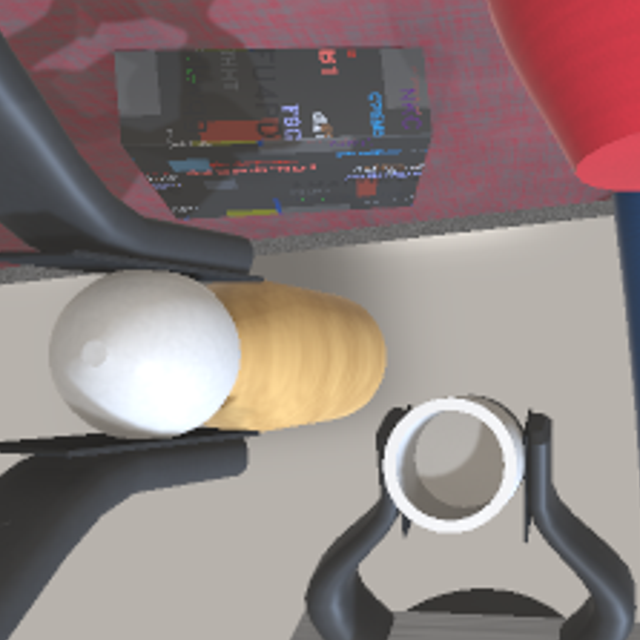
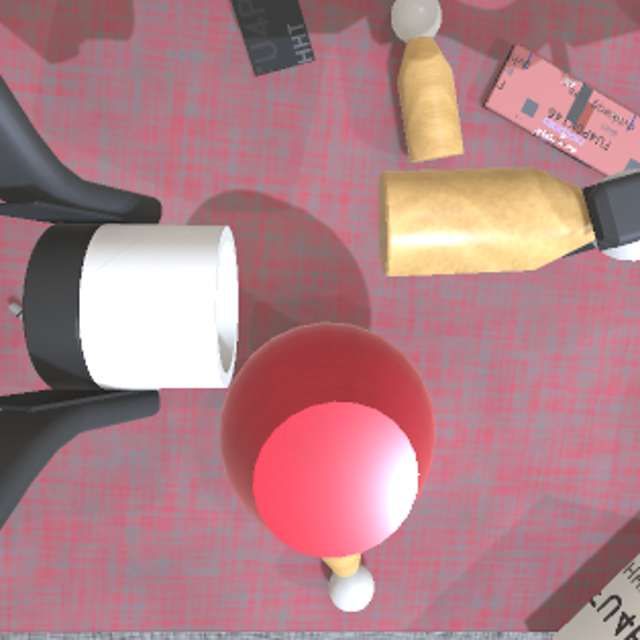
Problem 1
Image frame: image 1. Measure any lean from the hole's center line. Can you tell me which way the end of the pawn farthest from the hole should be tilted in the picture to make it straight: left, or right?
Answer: Right
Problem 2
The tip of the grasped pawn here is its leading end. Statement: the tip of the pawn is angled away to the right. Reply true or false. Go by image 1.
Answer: true
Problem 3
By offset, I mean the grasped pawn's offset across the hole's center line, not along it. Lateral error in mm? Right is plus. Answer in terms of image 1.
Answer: -16.2 mm
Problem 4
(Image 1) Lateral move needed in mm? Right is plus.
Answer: 16.2 mm
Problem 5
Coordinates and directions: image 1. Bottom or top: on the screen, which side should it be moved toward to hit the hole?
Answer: bottom
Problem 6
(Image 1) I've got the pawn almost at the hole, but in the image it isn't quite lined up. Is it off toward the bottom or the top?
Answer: top
